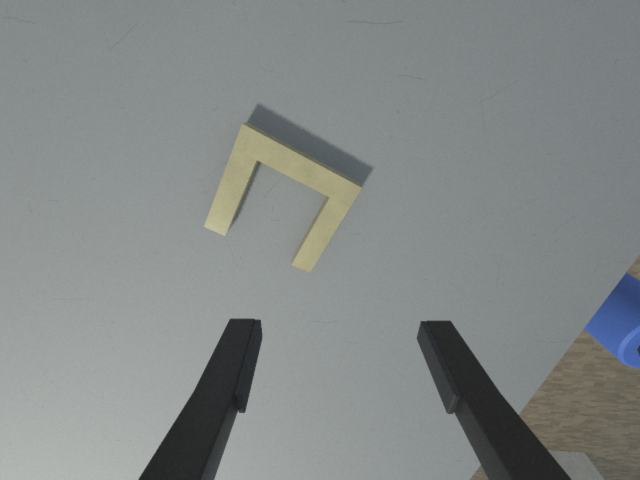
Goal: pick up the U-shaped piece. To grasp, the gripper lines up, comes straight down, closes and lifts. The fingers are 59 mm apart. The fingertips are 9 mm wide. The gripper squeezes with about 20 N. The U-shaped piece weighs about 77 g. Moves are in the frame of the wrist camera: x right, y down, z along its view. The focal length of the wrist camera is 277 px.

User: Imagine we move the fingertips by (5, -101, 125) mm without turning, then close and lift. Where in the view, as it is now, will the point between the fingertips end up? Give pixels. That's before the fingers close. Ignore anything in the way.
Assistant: (335, 158)

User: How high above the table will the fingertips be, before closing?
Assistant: 10 mm

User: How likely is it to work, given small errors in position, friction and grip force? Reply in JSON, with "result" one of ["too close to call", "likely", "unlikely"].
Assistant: {"result": "unlikely"}
